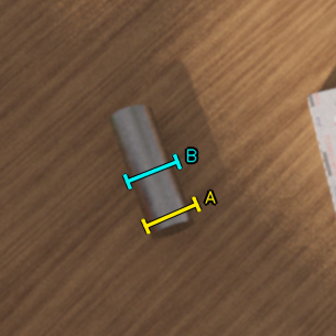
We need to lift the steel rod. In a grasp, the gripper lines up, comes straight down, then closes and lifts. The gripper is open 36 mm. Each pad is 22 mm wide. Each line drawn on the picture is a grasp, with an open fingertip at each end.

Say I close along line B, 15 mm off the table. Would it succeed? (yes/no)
yes
